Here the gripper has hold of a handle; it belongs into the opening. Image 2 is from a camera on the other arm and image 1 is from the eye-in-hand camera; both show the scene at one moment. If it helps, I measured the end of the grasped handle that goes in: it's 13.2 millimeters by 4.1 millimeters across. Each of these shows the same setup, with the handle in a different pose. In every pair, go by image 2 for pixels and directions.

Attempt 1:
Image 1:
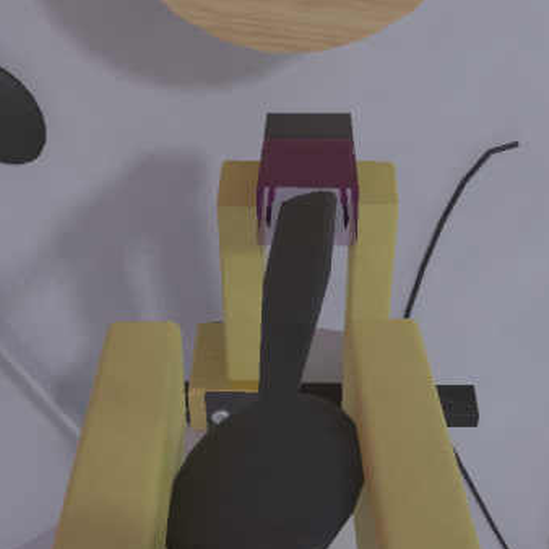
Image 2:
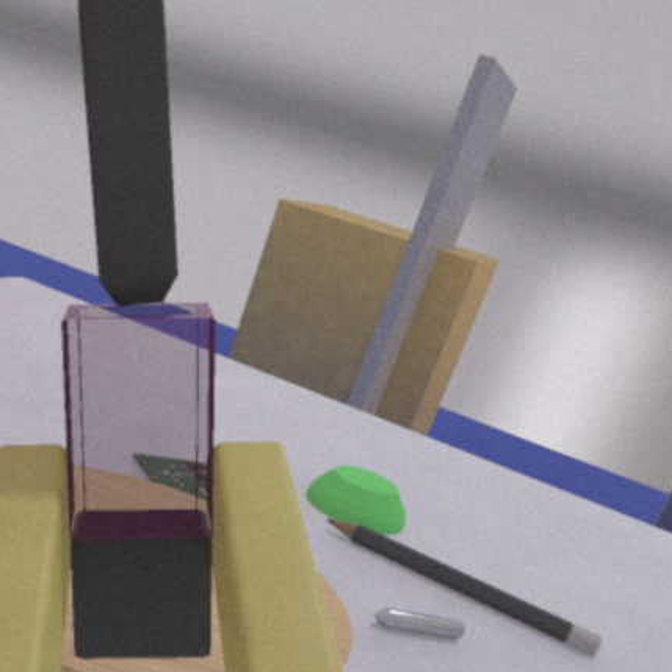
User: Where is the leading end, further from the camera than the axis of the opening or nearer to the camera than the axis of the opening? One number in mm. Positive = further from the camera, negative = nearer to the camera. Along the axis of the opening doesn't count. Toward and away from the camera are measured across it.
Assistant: 5.1

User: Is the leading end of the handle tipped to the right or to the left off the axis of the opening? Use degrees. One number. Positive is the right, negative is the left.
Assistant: 3.0

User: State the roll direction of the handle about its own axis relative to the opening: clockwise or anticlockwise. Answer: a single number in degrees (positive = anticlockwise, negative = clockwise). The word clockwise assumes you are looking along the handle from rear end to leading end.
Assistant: 15.9
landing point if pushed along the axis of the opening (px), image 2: (140, 305)

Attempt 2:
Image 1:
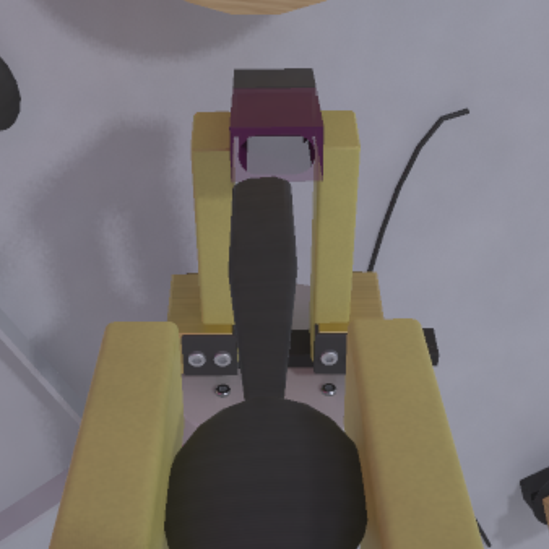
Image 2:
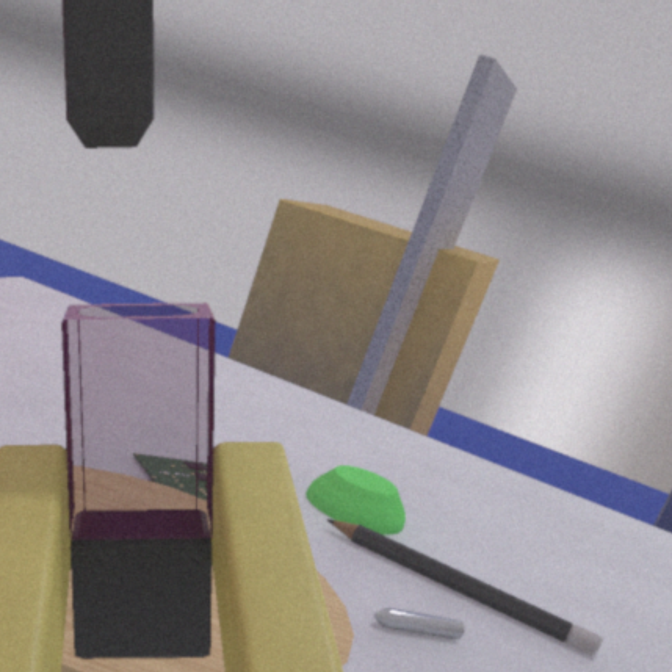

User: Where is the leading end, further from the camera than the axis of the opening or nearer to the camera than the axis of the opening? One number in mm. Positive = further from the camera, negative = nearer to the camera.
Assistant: 2.0

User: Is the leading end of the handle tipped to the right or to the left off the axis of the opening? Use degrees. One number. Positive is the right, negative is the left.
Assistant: 0.0

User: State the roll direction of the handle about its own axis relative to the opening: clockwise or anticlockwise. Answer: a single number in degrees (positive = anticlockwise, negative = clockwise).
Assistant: 3.8
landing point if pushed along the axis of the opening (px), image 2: (114, 309)

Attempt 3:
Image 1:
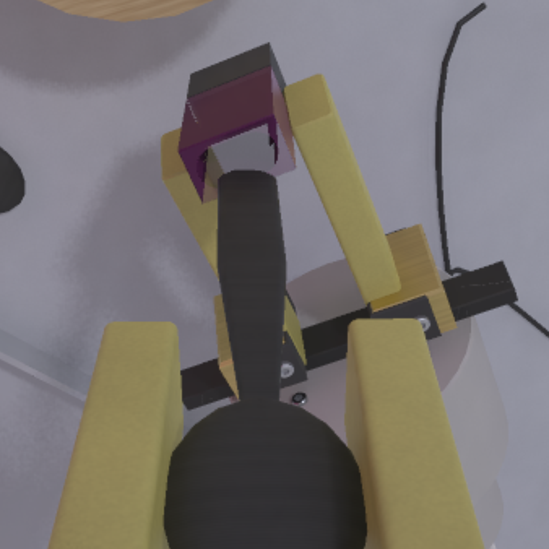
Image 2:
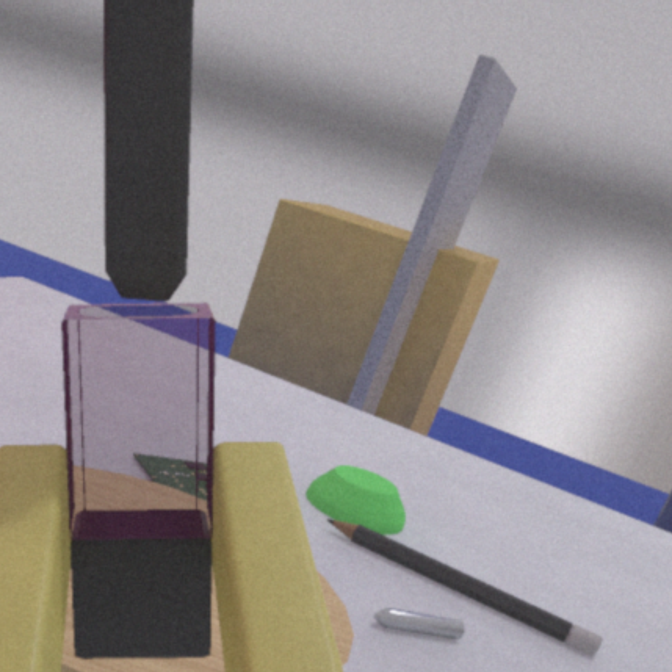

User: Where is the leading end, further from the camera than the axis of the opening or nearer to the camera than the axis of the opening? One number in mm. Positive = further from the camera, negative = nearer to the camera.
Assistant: -3.2

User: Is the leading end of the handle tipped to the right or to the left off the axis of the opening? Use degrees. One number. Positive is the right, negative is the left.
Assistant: -1.1

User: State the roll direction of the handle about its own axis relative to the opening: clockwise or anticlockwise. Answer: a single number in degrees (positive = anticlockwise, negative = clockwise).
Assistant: -22.9
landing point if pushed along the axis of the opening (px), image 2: (145, 314)

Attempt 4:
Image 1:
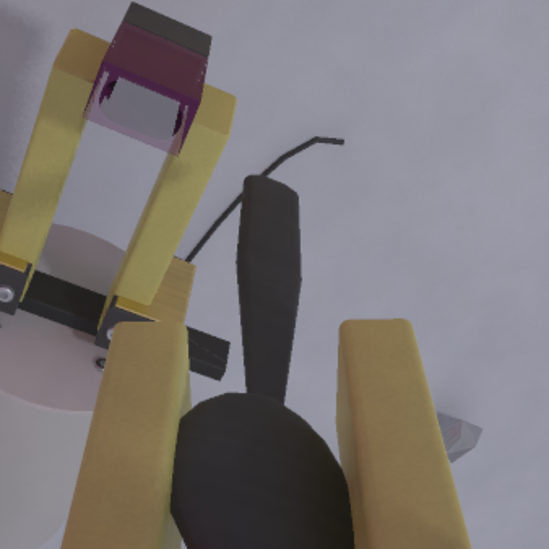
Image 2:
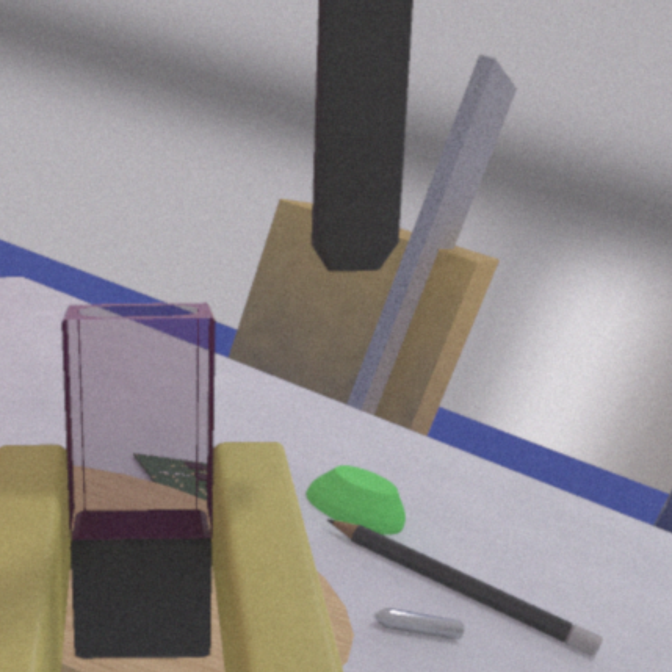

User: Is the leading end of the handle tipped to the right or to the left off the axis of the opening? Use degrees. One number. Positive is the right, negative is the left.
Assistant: 1.0

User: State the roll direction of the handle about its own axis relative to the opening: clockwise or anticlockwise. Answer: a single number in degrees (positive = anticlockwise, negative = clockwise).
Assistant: 0.6
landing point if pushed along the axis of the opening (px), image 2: (351, 310)
